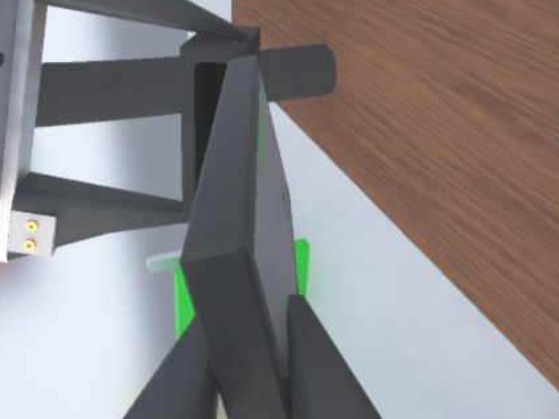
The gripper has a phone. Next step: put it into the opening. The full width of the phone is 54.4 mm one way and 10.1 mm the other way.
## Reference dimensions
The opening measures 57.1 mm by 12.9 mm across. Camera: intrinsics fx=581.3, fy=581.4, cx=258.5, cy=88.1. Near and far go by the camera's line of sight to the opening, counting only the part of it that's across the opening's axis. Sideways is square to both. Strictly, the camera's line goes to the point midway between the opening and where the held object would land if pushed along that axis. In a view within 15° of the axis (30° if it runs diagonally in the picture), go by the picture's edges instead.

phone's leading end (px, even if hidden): [260, 131]
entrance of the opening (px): [212, 140]
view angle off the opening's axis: 23 degrees
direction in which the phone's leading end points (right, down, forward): [0.01, -0.29, 0.96]
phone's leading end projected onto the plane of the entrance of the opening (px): [261, 128]
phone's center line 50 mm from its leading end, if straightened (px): [239, 195]
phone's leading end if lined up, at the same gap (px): [210, 143]
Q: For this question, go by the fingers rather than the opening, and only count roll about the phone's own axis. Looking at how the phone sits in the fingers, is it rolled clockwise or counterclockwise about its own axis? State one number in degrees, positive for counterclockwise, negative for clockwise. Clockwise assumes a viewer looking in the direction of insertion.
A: 14
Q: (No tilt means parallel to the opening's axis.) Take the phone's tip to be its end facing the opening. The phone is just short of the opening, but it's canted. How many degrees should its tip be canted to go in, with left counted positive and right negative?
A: -6°
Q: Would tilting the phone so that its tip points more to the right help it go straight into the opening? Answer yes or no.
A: yes
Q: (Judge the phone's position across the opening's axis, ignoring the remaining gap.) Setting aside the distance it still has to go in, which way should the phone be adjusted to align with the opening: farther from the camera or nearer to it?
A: Farther
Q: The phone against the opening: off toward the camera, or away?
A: toward the camera
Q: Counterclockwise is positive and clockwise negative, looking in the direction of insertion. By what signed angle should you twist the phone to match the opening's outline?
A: -14°
